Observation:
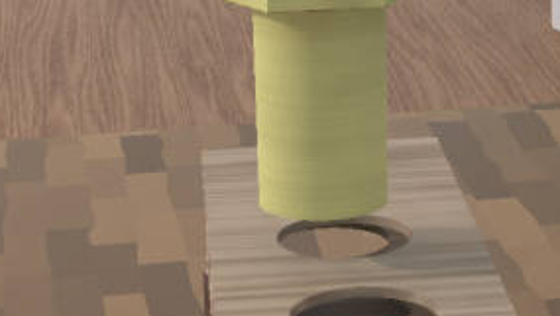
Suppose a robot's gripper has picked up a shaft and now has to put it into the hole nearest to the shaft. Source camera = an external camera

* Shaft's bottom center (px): x=323, y=201
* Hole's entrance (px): x=344, y=235
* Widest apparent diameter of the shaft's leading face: 128 px
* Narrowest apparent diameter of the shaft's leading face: 37 px
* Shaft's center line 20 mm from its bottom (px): x=321, y=100
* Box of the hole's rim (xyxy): [276, 213, 412, 258]
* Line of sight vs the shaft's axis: 73.4 deg
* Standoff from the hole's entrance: 9.8 mm
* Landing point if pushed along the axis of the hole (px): x=325, y=248
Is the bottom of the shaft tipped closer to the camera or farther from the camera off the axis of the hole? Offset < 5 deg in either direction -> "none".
none
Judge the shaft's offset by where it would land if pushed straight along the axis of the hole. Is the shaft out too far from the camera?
No
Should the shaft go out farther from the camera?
Yes
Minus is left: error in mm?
-3.9 mm
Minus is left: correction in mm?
3.9 mm
